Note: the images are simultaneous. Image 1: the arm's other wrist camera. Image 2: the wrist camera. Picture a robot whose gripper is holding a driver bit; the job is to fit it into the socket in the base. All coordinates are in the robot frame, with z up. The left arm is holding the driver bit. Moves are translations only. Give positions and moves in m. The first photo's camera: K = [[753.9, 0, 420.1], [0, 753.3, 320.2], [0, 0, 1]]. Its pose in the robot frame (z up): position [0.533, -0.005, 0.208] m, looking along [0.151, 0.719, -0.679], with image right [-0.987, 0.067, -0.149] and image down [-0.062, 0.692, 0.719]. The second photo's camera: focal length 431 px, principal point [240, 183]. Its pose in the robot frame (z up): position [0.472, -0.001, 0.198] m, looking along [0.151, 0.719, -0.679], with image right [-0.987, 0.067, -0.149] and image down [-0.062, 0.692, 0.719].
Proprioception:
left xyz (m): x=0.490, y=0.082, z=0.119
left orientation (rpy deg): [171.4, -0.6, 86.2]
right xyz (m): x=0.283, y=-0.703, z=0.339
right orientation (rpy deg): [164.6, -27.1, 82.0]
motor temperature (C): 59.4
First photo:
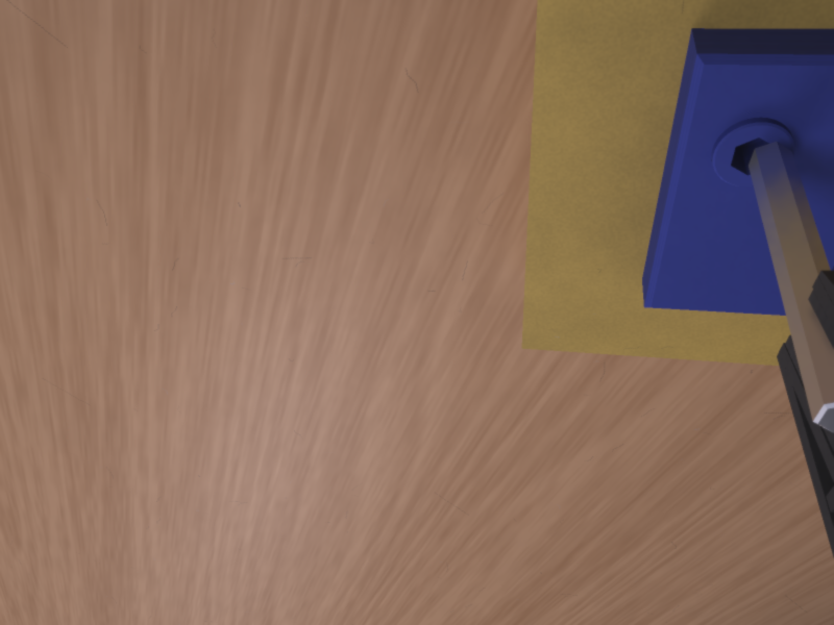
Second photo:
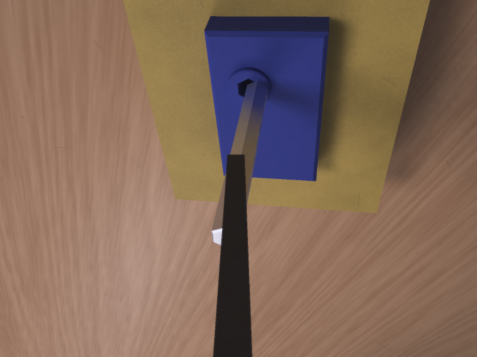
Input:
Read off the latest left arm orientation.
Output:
[171.4, -0.6, 86.2]
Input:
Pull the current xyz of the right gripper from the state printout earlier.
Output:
x=0.283, y=-0.703, z=0.339
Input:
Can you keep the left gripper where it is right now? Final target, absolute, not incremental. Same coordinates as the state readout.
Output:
x=0.490, y=0.082, z=0.119
